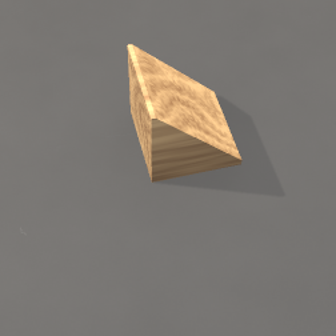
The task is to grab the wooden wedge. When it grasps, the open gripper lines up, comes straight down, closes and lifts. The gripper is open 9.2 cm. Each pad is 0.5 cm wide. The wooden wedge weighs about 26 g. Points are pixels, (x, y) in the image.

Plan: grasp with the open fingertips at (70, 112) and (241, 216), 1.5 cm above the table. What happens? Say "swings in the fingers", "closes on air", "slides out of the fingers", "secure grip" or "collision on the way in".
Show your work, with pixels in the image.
Way in: clear.
The fingers overlap it by 2.9 cm from their tips.
They meet a corner or a slope.
That's too steep for friction to hold.
Answer: slides out of the fingers
